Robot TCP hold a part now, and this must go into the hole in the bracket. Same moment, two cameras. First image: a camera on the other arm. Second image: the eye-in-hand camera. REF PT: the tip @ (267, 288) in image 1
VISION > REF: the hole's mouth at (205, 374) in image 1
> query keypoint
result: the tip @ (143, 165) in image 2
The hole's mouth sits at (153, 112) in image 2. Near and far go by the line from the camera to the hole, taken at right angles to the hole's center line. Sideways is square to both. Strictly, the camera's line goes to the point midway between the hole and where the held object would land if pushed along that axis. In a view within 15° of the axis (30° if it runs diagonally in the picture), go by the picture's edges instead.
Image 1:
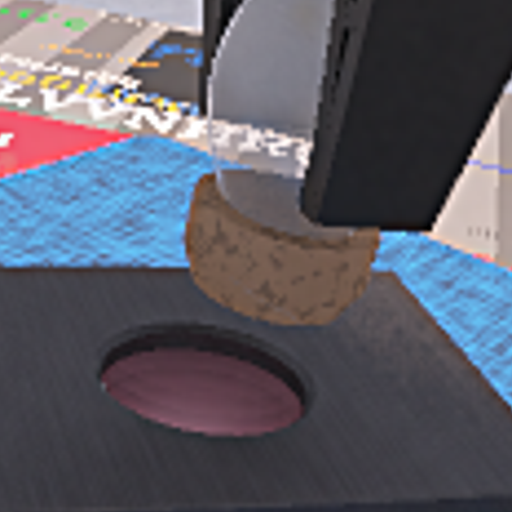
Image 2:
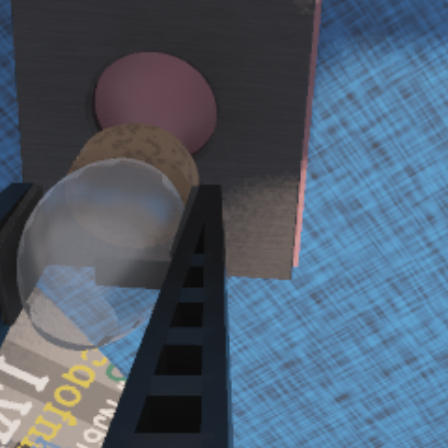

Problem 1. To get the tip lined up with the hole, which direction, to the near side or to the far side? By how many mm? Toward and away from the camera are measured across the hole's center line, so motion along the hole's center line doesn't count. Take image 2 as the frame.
Near side, 5.7 mm

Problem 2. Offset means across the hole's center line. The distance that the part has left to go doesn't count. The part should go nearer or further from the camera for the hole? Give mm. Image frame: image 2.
Nearer, 5.7 mm.

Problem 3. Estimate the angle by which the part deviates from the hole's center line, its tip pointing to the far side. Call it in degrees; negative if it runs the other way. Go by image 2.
-5

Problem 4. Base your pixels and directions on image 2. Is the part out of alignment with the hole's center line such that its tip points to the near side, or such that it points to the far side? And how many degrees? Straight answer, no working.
Near side, 5°
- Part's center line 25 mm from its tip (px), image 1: (317, 101)
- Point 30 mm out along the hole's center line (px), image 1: (241, 154)
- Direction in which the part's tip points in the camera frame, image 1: [-0.18, 0.88, 0.44]
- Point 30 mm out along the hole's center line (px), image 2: (116, 179)
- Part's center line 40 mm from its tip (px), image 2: (80, 304)
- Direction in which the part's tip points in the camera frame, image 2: [0.00, -0.43, 0.90]
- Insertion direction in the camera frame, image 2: [-0.02, -0.35, 0.94]
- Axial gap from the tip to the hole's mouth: 12.1 mm
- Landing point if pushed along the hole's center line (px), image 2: (155, 140)
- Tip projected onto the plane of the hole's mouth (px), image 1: (252, 372)

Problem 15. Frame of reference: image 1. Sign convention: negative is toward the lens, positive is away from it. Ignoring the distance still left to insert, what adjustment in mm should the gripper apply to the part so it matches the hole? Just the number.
-3.0

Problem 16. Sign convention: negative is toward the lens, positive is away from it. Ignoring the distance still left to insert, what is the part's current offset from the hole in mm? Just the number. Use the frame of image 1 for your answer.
3.0
